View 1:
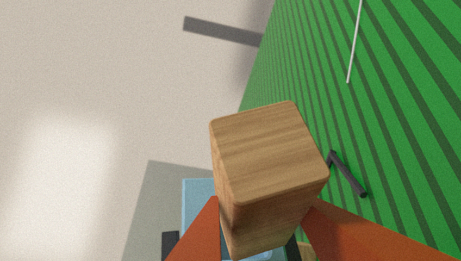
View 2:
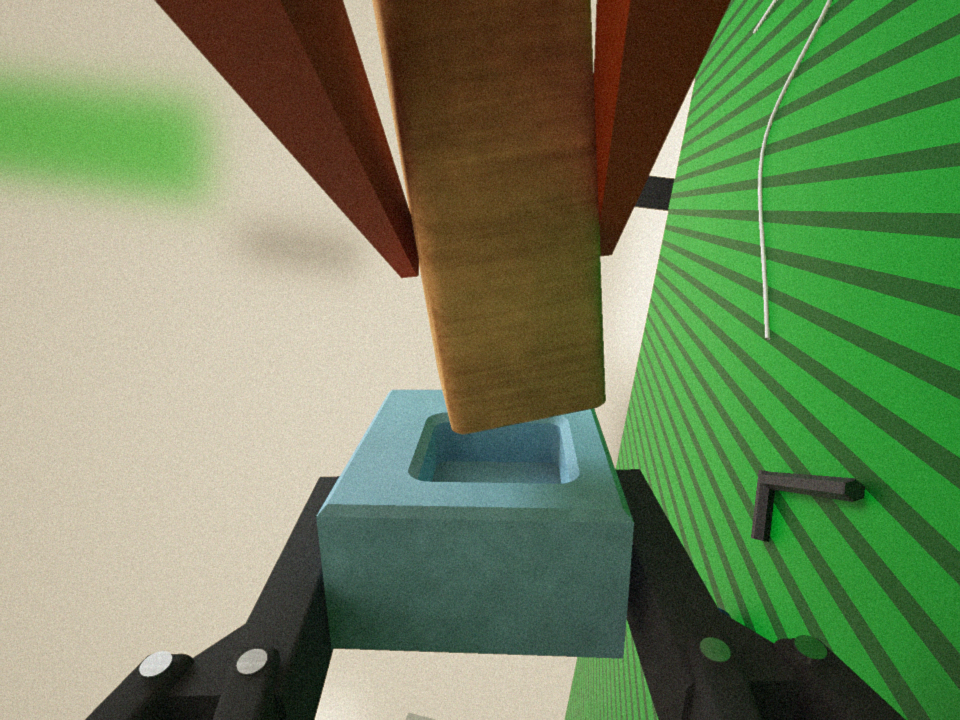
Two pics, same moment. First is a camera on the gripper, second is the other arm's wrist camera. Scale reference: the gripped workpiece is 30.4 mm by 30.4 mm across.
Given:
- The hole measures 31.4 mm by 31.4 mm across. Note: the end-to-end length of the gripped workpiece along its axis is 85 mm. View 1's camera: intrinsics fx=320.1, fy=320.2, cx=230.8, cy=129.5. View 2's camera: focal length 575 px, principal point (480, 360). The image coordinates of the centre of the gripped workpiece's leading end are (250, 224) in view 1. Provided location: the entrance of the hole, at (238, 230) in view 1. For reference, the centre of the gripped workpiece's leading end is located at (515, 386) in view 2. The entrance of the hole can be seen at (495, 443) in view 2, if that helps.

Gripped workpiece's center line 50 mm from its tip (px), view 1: (258, 189)
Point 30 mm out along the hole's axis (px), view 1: (245, 205)
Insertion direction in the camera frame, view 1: [-0.10, 0.65, 0.75]
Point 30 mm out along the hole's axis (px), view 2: (494, 314)
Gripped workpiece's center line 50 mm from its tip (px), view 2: (486, 136)
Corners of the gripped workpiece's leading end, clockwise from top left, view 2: (440, 370), (560, 348), (605, 406), (457, 436)
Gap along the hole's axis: 15.1 mm
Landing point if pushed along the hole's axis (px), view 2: (514, 451)
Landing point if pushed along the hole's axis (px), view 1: (246, 236)
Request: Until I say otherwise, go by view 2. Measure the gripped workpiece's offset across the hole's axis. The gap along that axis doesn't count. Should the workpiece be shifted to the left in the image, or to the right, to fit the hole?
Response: It should be shifted to the left.
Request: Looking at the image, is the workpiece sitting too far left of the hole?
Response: No
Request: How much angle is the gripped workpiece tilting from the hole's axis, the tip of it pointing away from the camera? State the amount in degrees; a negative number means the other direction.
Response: +8
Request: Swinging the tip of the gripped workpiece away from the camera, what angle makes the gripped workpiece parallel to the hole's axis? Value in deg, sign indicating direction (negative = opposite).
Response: -8
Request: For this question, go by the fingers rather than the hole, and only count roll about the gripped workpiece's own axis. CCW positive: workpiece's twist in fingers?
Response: +13°
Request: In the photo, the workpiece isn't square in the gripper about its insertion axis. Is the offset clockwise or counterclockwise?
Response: Counterclockwise
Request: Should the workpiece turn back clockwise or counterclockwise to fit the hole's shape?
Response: clockwise
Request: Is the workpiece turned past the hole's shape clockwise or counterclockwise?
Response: counterclockwise
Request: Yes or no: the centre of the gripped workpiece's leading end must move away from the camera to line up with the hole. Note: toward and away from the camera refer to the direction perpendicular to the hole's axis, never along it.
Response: Yes
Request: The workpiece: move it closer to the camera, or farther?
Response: Farther
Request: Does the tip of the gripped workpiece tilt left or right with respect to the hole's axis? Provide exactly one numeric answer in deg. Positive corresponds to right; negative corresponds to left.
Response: +6
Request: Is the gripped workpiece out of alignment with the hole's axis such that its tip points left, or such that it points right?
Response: Right
